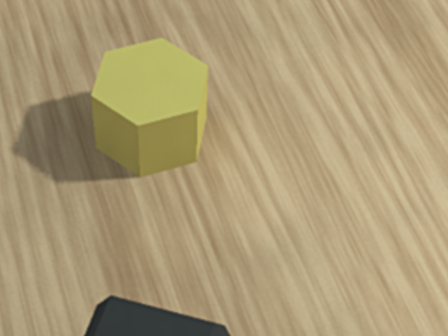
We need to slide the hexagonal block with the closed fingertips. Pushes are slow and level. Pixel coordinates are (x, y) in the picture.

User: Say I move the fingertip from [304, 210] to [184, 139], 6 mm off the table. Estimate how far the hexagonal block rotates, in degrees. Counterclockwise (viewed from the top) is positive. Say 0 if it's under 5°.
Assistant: 0
